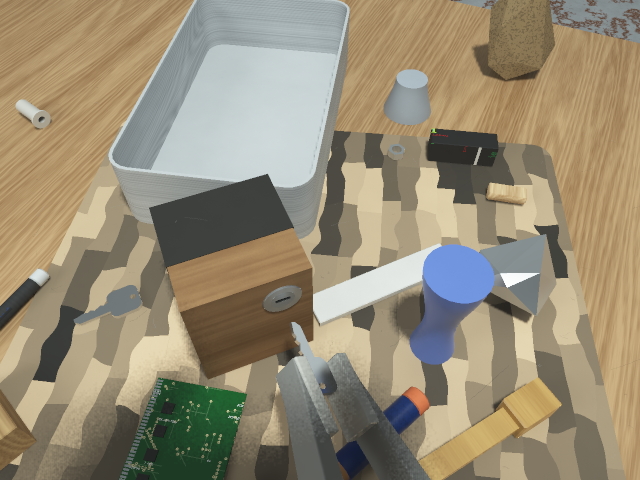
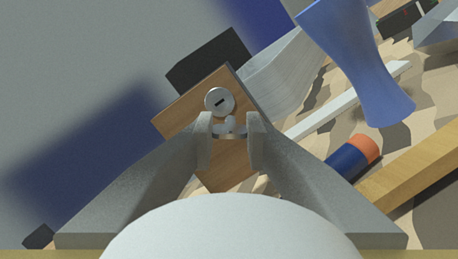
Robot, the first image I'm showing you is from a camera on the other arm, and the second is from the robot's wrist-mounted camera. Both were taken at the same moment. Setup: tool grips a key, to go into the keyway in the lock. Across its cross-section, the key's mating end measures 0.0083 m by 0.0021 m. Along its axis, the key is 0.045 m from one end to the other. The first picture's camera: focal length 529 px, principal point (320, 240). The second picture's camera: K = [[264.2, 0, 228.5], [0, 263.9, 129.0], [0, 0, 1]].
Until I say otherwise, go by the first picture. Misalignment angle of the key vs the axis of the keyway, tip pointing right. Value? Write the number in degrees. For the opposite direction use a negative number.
-1

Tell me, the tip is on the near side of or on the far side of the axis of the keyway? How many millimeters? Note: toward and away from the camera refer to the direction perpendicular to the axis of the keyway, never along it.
far side, 11.9 mm

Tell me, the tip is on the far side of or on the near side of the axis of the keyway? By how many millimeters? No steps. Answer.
far side, 11.9 mm

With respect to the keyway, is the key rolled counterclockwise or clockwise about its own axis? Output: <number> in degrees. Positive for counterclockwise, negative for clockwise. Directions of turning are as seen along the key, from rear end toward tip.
-36

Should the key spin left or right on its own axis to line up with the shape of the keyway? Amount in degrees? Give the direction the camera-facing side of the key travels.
left, 36°
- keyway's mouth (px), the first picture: (282, 299)
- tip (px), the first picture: (291, 322)
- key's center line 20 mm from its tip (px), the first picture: (305, 353)
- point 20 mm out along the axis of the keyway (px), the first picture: (295, 329)
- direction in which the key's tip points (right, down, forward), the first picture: [-0.40, -0.75, 0.53]
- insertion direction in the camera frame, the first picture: [-0.38, -0.73, 0.56]
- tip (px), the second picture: (229, 116)
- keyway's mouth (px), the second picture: (219, 102)
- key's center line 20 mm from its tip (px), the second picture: (229, 124)
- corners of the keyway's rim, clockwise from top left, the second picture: (214, 104), (223, 97), (225, 100), (216, 107)
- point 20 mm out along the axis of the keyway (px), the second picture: (217, 108)
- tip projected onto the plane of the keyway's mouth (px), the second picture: (229, 113)
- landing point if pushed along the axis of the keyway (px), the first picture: (286, 309)
